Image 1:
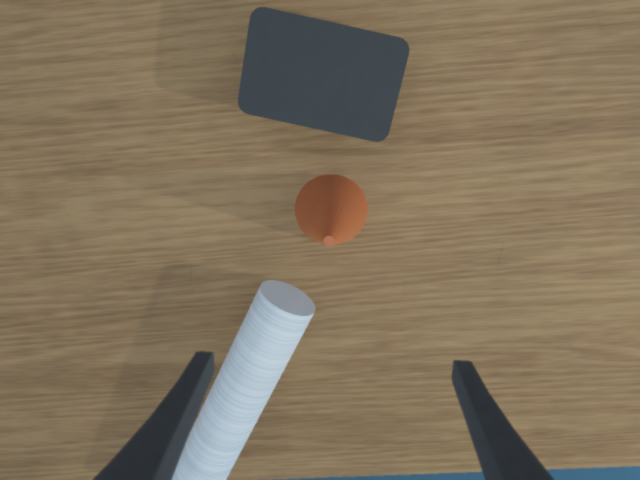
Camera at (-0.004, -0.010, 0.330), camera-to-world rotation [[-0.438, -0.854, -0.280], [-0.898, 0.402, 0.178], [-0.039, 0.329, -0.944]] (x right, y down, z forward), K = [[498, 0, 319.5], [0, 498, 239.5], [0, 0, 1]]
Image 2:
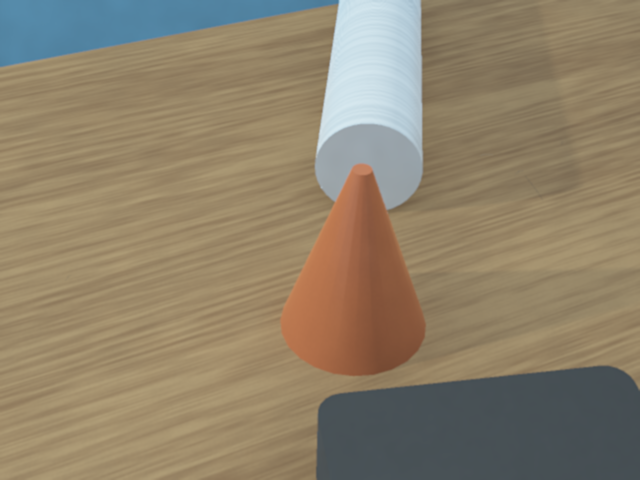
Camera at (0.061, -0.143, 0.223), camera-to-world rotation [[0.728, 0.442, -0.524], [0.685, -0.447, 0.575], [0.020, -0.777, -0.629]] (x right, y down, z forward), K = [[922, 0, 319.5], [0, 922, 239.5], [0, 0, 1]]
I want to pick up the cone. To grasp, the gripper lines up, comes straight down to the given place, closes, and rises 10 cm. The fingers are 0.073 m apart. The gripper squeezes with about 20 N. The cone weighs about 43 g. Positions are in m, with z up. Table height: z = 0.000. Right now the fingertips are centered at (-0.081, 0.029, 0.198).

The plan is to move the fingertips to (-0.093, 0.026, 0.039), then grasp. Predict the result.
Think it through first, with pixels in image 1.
Open fingertips: (290, 229) and (409, 232)
Their height above the table: 0.039 m
Way in: clear.
The fingers overlap it by 0.025 m from their tips.
Width at the pads: 0.022 m
Once gripped, the pads press on it about 20° from head-on.
Weight: about 43 g
Center of mass: (330, 217), 0.002 m horizontally from the middle of where it's gripped
The pads can hold that.
Answer: It's held firmly, and lifts cleanly.
